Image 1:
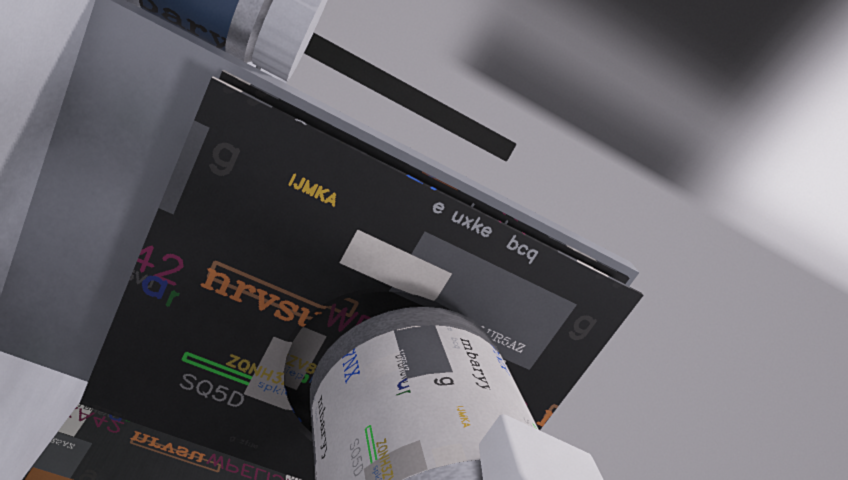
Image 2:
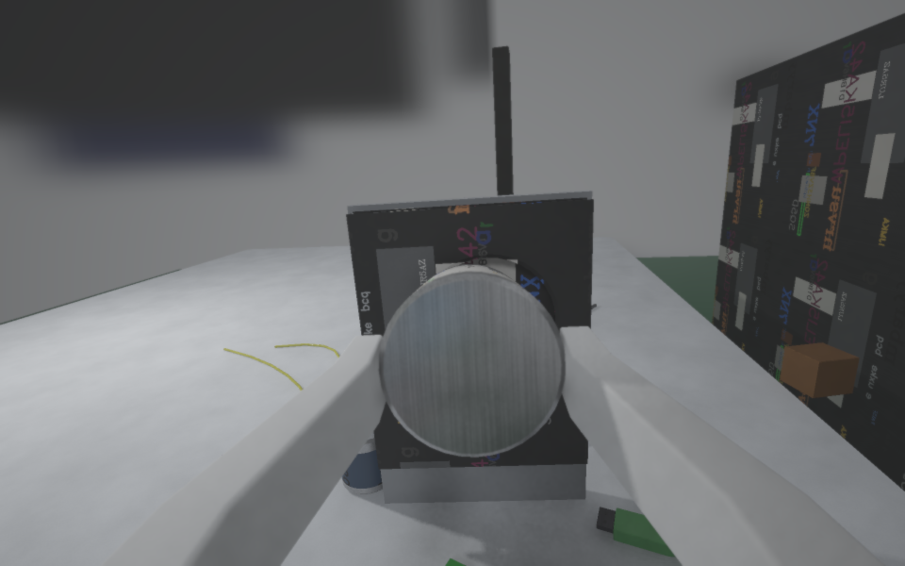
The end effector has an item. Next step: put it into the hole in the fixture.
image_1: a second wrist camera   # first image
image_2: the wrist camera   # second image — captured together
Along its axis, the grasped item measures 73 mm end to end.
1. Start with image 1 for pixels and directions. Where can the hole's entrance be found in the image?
(386, 381)

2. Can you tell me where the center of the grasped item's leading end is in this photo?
(407, 382)

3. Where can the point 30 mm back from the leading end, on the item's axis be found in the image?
(427, 456)

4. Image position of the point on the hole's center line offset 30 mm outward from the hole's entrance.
(387, 445)

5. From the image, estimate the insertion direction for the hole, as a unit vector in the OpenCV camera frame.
[-0.07, -0.41, 0.91]

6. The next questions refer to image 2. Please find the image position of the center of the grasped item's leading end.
(470, 326)

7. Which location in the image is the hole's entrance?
(488, 323)

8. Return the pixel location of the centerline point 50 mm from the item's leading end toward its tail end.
(471, 351)

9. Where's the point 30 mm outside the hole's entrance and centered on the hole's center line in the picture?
(491, 346)

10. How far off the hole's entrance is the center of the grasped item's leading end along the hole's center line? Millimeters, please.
9.9 mm

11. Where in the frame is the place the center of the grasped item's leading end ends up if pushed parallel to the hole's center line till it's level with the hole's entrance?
(470, 319)

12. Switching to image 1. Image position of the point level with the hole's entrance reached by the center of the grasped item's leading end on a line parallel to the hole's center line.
(405, 364)

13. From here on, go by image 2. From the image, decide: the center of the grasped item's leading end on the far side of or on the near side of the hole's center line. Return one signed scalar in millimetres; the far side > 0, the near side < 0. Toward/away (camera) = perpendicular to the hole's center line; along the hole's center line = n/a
-2.7

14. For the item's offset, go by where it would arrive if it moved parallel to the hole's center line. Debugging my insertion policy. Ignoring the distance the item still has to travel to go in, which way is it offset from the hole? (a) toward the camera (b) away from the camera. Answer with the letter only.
a

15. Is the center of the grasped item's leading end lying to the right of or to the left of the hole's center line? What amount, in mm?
left, 9.3 mm

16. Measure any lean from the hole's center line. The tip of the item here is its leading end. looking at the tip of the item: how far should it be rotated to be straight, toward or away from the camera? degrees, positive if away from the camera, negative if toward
-10°

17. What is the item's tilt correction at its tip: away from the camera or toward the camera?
The tip needs 10° toward the camera.

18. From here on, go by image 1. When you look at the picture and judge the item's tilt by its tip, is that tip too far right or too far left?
The tip is too far left.

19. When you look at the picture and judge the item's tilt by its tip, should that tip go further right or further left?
The tip should go further right.
